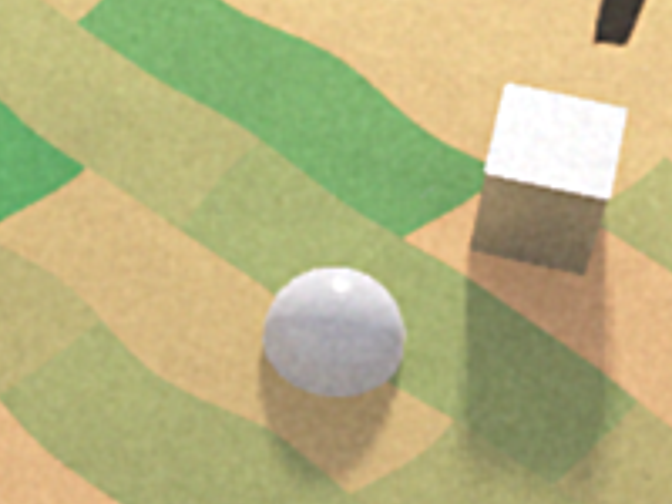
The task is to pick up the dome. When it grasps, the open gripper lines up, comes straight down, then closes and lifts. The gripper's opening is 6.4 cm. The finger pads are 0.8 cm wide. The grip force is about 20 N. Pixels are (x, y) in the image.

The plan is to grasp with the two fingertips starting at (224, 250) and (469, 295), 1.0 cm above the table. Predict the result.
It slips out as the fingers close.
